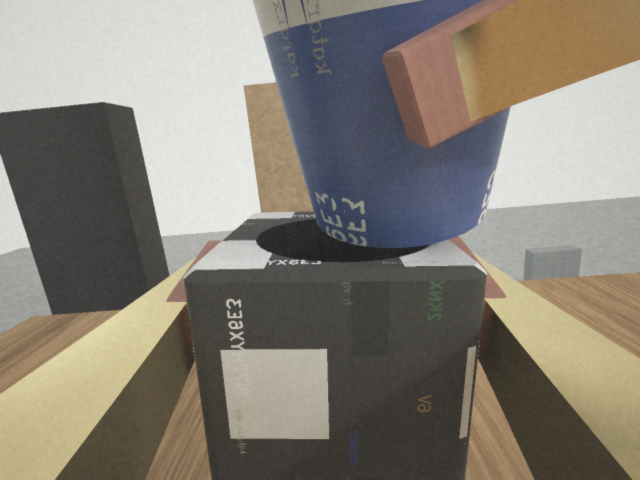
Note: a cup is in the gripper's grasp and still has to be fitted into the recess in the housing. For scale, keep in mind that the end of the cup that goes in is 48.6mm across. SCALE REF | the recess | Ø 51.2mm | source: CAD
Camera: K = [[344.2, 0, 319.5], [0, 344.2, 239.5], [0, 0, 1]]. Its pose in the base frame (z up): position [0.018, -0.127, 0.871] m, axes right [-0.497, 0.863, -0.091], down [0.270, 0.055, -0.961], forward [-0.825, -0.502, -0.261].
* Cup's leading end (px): (396, 206)
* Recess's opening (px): (343, 234)
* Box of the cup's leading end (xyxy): [316, 178, 486, 247]
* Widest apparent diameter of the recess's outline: 177 px
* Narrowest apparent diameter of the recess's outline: 45 px
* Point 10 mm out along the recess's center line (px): (342, 200)
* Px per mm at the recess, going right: 3.4
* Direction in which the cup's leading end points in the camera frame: [0.14, 0.87, 0.47]
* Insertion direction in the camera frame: [0.03, 0.97, 0.26]
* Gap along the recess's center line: 7 mm
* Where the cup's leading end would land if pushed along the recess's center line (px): (395, 230)
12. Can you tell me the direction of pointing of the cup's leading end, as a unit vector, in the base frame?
[-0.22, -0.07, -0.97]
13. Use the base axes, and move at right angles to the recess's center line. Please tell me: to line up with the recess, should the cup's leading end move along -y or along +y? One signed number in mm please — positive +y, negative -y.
-13
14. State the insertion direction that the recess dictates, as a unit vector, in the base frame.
[0.03, -0.06, -1.00]
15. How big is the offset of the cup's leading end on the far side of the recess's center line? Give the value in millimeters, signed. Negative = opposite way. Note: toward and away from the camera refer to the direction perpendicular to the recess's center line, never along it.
5
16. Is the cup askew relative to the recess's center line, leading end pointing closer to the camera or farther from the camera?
Farther
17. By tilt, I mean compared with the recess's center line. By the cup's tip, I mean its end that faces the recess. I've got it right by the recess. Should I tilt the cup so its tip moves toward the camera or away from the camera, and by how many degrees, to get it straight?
Tip toward the camera, 13.7°
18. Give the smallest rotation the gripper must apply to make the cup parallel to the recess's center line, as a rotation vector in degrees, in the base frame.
[1, -14, 1]
